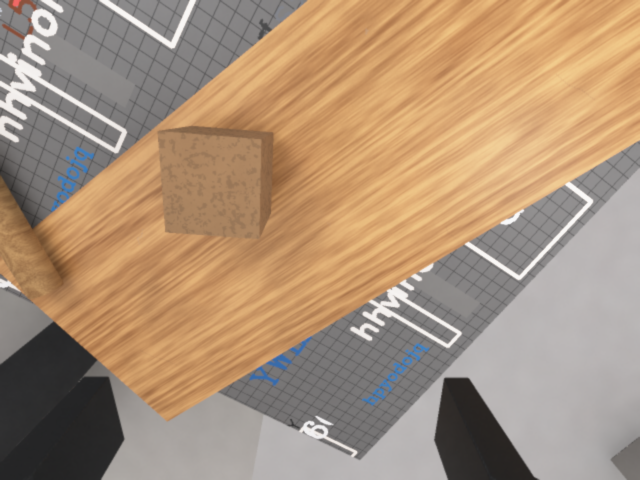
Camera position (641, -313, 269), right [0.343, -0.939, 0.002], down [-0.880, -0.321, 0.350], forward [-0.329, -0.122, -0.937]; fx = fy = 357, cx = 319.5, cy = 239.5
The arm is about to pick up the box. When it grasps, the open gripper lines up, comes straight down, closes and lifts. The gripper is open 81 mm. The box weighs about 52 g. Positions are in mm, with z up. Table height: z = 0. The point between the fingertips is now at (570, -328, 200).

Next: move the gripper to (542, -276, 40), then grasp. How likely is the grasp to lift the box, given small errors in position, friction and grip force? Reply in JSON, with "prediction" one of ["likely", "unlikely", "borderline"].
{"prediction": "borderline"}

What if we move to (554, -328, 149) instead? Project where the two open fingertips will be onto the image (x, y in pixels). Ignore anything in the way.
(178, 336) and (381, 337)

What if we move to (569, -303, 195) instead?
(28, 370) and (343, 371)

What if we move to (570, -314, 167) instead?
(124, 320) and (369, 321)
